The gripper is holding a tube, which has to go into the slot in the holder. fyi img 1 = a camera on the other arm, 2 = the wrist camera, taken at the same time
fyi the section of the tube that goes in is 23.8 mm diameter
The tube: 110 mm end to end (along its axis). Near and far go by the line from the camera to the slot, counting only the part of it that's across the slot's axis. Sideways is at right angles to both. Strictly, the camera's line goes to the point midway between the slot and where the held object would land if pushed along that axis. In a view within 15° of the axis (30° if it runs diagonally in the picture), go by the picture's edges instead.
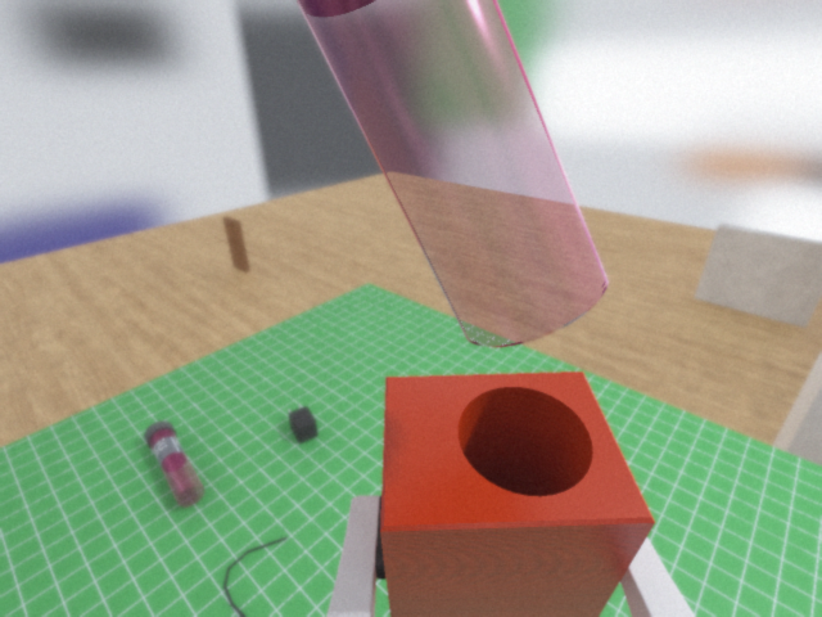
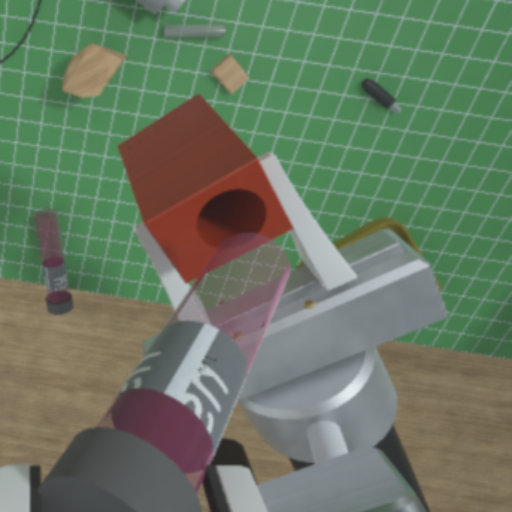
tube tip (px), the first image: (534, 311)
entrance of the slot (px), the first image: (523, 435)
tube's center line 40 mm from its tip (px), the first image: (424, 66)
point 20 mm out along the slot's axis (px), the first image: (539, 361)
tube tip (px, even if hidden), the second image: (251, 263)
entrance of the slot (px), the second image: (231, 220)
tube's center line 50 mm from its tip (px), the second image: (204, 350)
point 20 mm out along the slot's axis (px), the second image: (249, 248)
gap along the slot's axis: 29.8 mm
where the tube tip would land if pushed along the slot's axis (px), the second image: (225, 219)
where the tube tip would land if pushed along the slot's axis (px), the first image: (512, 429)
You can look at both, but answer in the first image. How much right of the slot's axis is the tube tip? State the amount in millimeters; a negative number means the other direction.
-2.3
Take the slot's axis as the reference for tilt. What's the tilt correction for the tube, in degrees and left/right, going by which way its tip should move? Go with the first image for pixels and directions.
31° left
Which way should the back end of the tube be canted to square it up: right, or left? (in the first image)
It should be canted right.
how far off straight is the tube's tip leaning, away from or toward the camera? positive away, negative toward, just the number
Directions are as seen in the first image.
-10°
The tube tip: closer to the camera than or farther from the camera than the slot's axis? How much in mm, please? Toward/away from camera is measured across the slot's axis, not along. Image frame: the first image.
farther, 0.7 mm
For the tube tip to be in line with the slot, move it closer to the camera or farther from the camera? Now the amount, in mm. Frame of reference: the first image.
closer, 0.7 mm
